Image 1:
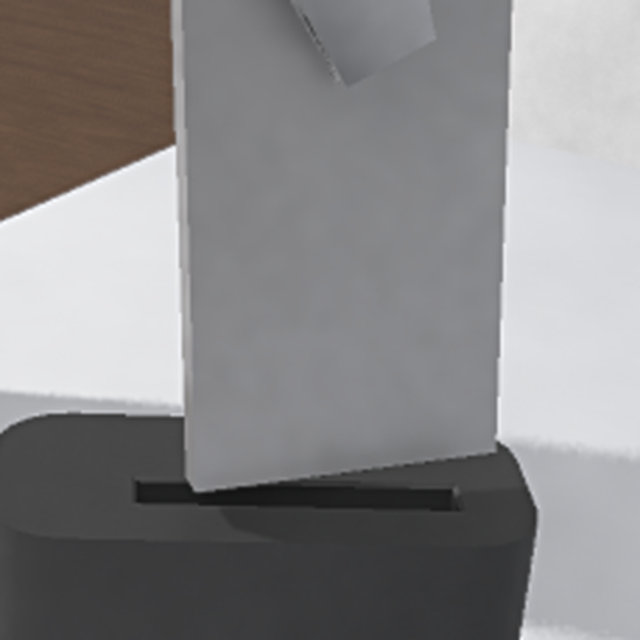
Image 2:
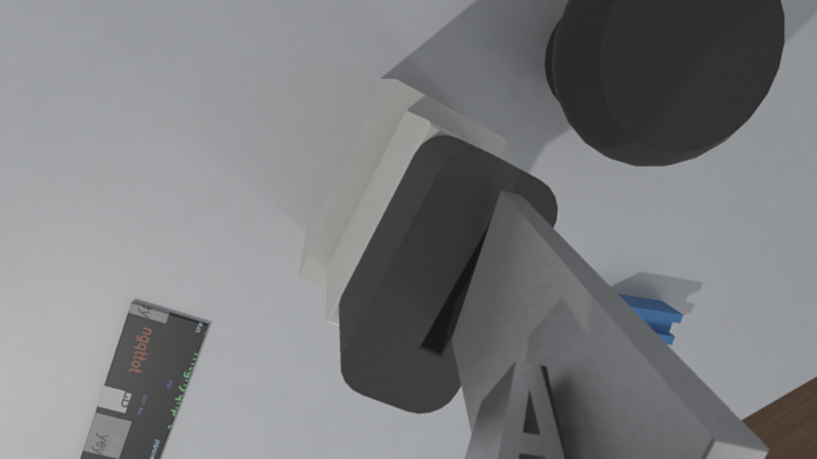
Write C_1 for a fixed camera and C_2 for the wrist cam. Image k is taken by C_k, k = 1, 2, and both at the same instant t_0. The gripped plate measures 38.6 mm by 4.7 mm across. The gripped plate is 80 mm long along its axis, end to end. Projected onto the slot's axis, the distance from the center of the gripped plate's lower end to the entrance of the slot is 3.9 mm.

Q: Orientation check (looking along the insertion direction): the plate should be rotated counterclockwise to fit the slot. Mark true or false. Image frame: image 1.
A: False
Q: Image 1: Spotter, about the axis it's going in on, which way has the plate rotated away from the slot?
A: Counterclockwise
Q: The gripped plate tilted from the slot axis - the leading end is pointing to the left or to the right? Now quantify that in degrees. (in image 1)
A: Right, 5 degrees
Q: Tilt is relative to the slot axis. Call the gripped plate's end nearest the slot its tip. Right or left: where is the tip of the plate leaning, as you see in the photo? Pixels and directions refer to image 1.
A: right
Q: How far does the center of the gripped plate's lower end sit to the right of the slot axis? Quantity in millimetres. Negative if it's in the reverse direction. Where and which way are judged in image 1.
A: 5
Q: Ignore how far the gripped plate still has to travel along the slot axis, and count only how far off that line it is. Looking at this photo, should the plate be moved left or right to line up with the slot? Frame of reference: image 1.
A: It should be moved left.
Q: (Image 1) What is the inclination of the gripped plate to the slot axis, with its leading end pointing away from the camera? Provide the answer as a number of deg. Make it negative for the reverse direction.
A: -5
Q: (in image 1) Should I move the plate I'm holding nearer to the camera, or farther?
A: I should move it nearer.
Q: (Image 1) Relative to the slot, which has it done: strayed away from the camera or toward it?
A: away
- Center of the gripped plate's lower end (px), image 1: (343, 465)
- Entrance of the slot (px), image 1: (298, 493)
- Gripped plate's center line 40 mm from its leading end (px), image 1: (345, 145)
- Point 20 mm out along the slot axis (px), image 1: (311, 345)
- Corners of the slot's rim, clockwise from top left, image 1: (136, 477), (453, 485), (460, 509), (135, 501)
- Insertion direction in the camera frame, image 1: [-0.09, 0.91, 0.41]
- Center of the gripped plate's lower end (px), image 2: (484, 270)
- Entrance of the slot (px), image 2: (470, 283)
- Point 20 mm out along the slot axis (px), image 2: (495, 320)
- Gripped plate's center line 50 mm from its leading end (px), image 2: (544, 405)
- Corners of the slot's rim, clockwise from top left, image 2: (500, 206), (521, 217), (442, 355), (421, 347)
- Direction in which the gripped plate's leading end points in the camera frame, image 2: [-0.03, -0.30, 0.95]
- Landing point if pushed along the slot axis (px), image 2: (480, 264)
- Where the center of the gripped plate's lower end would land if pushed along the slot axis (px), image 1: (341, 493)
